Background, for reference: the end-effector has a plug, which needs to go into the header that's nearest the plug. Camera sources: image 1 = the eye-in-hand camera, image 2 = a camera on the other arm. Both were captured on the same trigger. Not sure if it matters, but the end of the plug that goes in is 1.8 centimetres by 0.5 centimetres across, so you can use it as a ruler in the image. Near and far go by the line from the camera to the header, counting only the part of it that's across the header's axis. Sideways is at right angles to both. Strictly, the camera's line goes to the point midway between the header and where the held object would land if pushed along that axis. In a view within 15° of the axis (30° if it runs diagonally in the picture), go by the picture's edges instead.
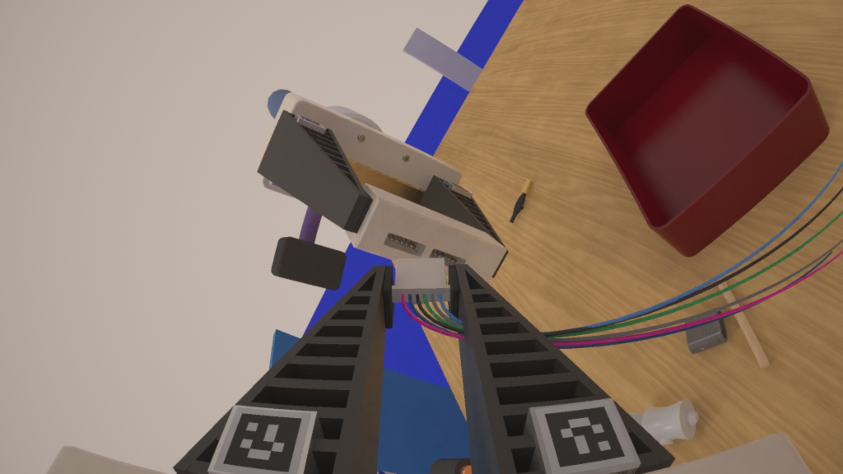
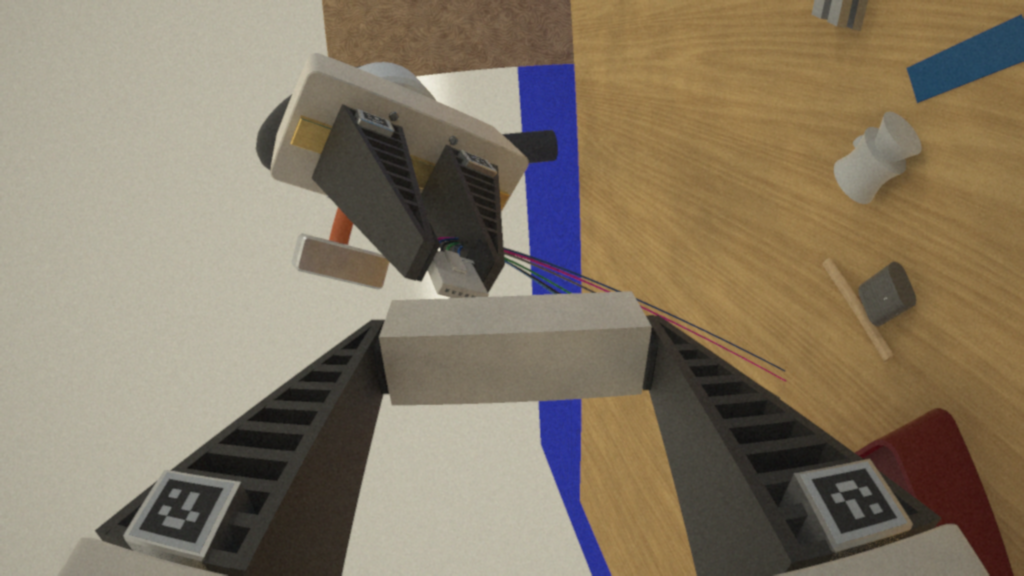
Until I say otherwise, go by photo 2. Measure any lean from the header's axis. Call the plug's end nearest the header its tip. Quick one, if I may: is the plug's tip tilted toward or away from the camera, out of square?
Away

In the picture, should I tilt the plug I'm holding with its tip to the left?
Yes
